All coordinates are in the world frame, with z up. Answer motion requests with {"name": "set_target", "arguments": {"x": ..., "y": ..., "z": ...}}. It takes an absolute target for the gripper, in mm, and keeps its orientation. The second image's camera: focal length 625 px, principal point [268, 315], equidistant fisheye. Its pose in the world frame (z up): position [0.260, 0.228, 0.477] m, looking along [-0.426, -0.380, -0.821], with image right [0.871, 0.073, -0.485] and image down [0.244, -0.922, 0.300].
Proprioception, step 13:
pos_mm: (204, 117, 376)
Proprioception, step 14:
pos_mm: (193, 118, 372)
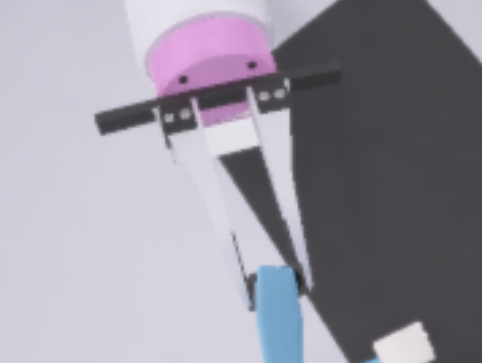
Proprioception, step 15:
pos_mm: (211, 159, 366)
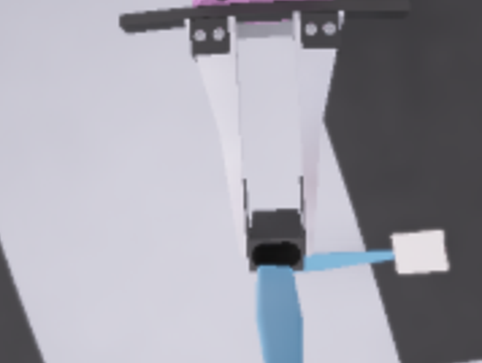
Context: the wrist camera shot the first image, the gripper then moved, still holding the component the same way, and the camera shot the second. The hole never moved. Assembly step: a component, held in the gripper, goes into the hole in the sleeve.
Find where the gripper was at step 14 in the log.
(193, 118, 372)
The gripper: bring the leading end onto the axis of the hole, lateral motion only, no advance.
{"name": "set_target", "arguments": {"x": 211, "y": 159, "z": 366}}
